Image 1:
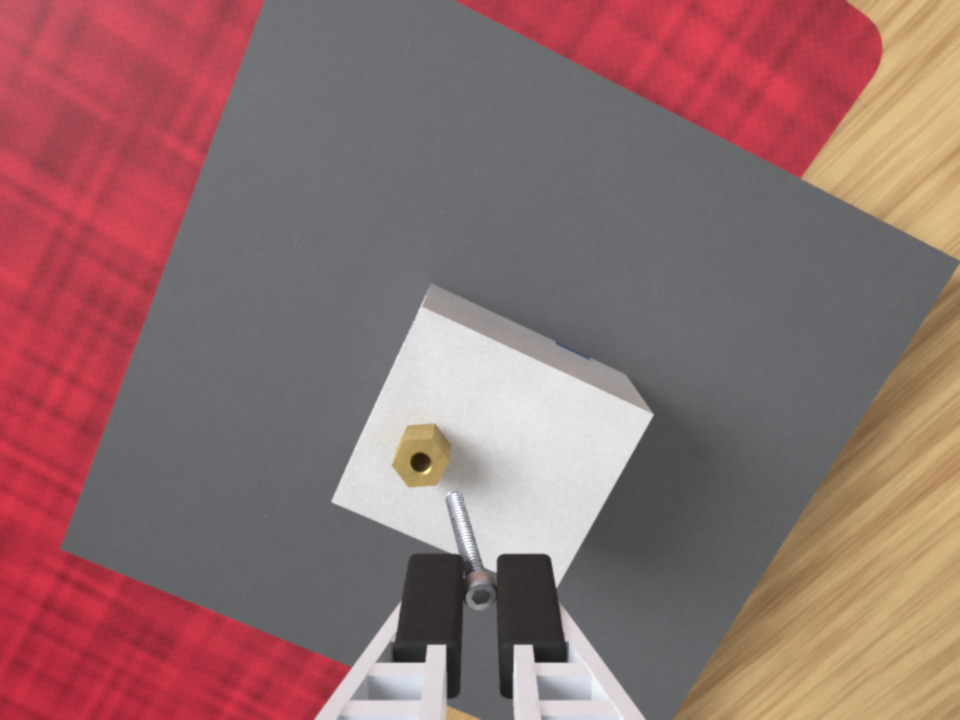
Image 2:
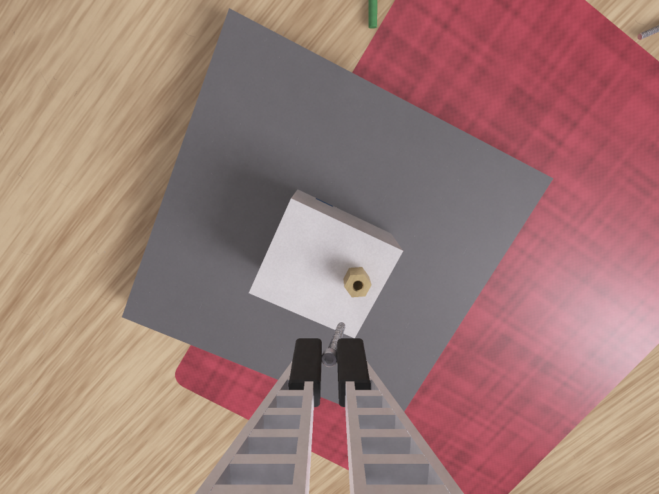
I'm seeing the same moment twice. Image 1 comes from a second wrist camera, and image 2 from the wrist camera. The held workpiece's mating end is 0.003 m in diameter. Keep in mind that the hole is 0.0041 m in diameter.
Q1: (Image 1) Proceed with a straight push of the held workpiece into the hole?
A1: Not yet. Swing the held workpiece's rear end 10.8 degrees to the left and 5.2 degrees nearer to the camera, pivoting on its leading end. Move the held workpiece 6.8 mm to the left and 5.5 mm further from the camera. Then push it straight in.
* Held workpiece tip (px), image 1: [454, 497]
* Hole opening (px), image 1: [420, 463]
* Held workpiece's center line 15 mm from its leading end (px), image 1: [468, 551]
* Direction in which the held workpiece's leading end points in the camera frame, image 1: [-0.17, -0.35, 0.92]
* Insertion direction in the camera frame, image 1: [0.00, -0.25, 0.97]
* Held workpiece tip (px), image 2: [341, 325]
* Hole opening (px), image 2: [357, 285]
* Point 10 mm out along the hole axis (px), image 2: [359, 295]
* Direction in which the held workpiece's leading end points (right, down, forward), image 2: [0.17, -0.16, 0.97]
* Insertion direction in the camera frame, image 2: [0.00, -0.28, 0.96]
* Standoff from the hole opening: 25.6 mm
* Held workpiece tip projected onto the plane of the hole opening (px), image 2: [339, 295]
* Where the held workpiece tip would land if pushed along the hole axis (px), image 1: [458, 442]
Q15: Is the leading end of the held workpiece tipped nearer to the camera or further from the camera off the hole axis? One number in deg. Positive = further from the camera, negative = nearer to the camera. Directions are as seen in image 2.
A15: 8.0
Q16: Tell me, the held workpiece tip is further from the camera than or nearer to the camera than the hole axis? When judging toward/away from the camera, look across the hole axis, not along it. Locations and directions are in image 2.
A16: Further
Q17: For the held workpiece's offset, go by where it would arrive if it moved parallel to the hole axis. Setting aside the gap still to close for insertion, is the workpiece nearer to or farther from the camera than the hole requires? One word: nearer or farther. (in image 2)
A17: farther
